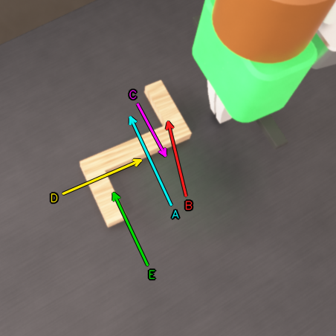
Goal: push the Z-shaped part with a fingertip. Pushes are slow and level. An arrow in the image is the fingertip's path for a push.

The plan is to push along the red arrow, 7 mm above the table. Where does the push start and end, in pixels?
From (185, 195) to (168, 122)

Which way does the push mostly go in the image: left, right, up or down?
up

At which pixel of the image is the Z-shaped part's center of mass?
(135, 149)

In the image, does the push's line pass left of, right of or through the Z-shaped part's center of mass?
Right of it

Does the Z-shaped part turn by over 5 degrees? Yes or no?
Yes
